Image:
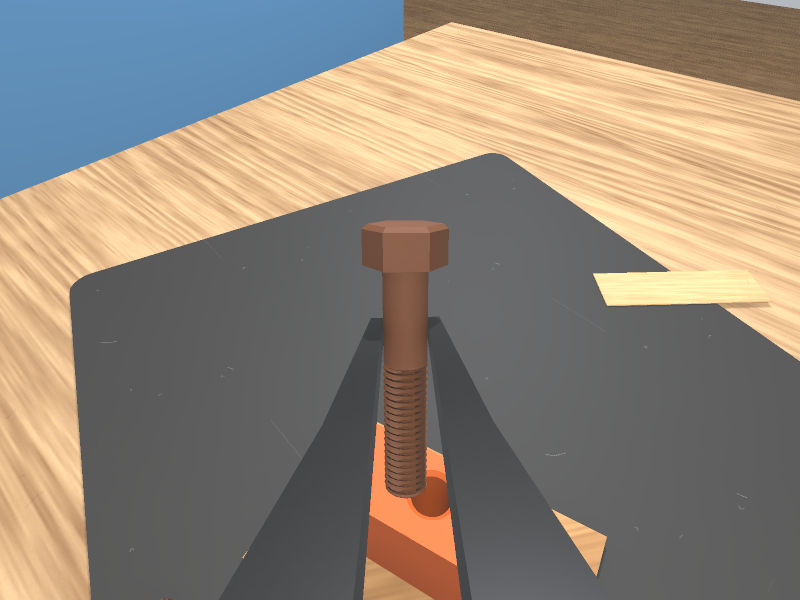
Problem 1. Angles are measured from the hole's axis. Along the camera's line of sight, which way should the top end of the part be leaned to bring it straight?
Toward the camera
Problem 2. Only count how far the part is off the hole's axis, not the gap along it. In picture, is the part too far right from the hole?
No
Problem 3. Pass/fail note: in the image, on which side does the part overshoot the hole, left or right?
Left
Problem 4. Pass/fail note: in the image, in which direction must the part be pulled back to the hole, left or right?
Right
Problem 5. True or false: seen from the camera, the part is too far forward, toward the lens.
True
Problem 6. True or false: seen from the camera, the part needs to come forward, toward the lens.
False
